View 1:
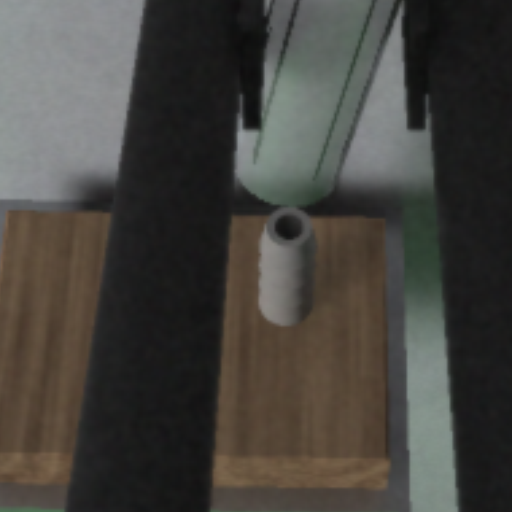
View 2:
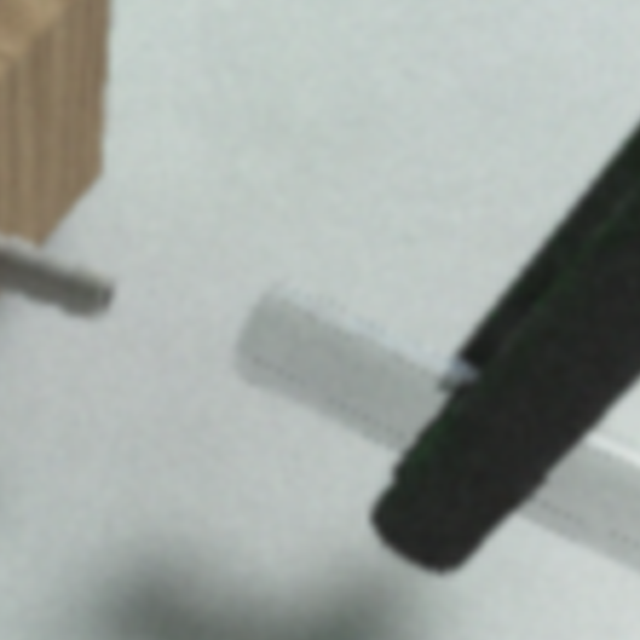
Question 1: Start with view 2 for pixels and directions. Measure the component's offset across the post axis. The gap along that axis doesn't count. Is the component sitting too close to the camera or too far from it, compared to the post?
Too close
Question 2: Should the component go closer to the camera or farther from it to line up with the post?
Farther
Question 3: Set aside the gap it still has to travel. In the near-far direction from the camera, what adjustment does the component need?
Move it farther from the camera.
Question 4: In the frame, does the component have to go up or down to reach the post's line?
It has to go down in the frame.
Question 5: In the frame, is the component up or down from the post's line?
It's up from the line in the frame.
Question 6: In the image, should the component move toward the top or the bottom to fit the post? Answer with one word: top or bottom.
bottom
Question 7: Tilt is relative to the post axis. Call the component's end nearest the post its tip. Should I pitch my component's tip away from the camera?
No.
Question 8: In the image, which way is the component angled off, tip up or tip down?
Tip up
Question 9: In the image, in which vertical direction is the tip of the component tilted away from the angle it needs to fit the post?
Up
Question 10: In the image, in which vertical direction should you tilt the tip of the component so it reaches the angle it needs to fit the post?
Down
